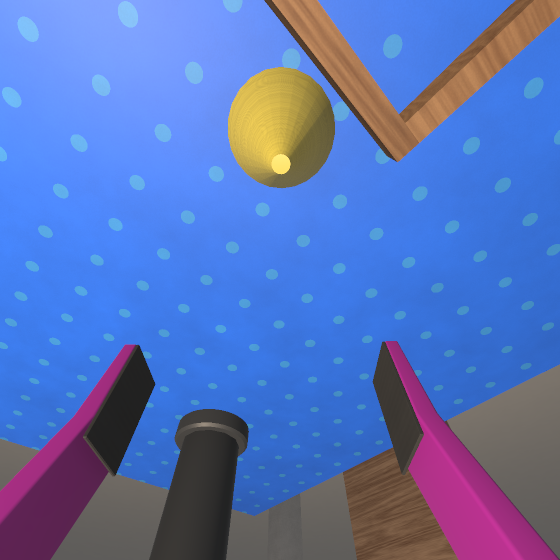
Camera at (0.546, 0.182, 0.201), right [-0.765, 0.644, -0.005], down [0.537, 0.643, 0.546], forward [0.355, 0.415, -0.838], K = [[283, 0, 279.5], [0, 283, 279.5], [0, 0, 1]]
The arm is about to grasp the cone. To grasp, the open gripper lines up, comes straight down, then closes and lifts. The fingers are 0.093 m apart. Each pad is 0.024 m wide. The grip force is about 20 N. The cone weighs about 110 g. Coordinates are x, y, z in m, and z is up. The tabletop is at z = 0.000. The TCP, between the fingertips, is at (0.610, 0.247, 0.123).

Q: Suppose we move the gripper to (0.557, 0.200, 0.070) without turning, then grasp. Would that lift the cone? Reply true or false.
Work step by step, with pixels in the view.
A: Open fingertips: (179, 155) and (397, 150)
Their height above the table: 0.070 m
Way in: clear.
The fingers overlap it by 0.025 m from their tips.
Width at the pads: 0.021 m
Once gripped, the pads press on it about 20° from head-on.
Weight: about 110 g
Center of mass: (281, 139), 0.000 m horizontally from the middle of where it's gripped
The pads can hold that.
Answer: true
